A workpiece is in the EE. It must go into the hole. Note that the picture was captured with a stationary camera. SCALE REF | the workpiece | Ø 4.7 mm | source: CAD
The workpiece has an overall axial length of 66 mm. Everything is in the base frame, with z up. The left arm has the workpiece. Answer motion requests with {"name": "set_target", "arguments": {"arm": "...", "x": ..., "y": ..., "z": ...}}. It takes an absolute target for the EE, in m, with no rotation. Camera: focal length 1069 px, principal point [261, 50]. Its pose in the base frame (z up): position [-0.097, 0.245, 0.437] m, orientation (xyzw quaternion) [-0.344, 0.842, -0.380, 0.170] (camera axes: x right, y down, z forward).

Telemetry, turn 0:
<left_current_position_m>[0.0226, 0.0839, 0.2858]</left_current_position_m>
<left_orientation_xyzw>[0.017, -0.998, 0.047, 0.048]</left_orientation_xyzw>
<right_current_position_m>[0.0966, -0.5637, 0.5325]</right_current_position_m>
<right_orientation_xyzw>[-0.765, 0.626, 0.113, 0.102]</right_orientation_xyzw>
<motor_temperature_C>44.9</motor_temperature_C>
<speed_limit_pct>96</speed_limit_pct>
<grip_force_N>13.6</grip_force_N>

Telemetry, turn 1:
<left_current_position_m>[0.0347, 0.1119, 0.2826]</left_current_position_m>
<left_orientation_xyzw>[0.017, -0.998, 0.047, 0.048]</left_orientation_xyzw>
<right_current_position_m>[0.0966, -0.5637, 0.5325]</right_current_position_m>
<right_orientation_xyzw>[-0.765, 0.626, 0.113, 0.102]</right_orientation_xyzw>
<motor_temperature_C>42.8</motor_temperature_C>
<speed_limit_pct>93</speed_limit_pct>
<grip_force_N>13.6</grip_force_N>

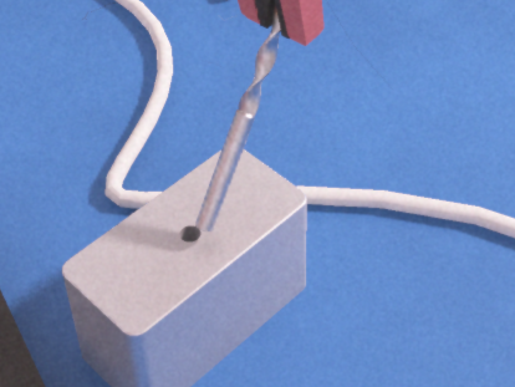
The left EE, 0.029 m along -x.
{"name": "set_target", "arguments": {"arm": "left", "x": 0.0057, "y": 0.1119, "z": 0.2826}}
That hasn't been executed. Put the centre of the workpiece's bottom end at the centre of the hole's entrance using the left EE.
{"name": "set_target", "arguments": {"arm": "left", "x": 0.0382, "y": 0.1133, "z": 0.2790}}
